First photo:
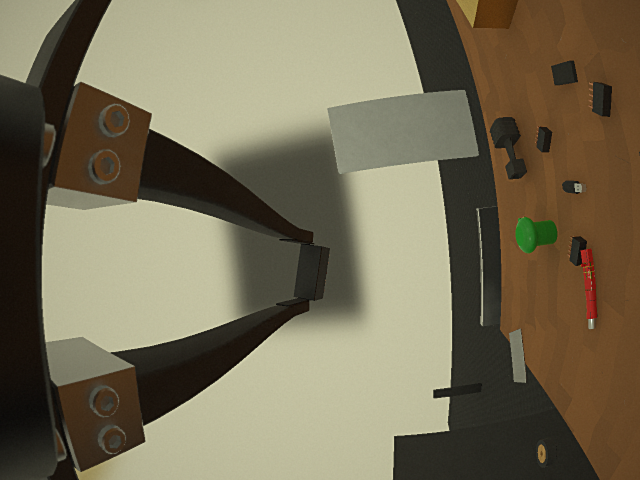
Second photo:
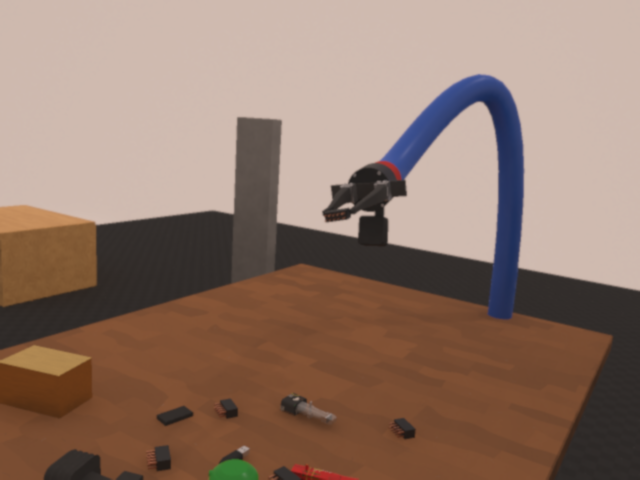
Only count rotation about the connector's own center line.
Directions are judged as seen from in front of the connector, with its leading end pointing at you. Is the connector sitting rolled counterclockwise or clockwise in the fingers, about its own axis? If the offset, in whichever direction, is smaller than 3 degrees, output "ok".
counterclockwise

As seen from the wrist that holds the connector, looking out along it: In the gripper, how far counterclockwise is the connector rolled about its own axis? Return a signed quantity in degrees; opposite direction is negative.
-5

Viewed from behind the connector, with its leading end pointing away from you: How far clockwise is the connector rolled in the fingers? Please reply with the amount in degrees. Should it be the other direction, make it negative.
+5

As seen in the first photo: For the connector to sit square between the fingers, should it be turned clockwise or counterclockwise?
counterclockwise
